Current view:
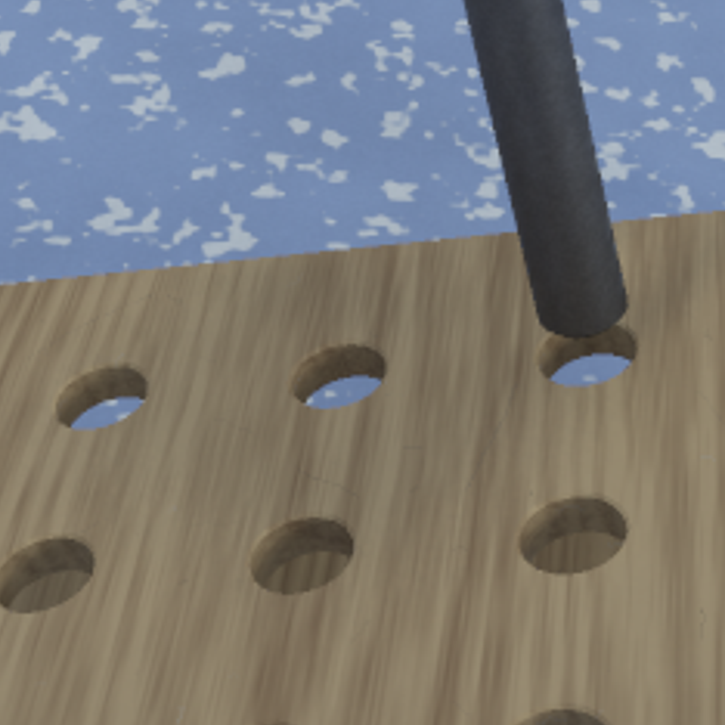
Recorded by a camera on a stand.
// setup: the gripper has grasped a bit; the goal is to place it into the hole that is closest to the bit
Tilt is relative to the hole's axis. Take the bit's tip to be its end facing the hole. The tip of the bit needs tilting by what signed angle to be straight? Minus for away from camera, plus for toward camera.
-3°
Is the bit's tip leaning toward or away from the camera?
It's leaning toward the camera.
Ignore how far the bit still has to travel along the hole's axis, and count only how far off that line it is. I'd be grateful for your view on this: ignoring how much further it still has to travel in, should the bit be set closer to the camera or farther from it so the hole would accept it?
farther
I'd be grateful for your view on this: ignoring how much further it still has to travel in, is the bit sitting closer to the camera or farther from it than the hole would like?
closer
